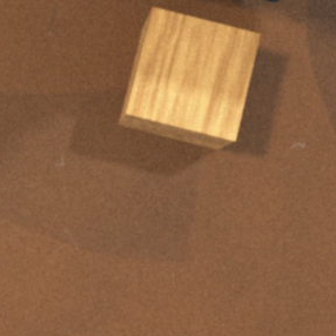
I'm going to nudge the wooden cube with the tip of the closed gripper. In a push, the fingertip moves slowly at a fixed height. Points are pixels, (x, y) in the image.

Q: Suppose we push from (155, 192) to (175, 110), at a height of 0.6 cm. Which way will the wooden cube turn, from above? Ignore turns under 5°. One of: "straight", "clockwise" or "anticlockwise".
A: straight
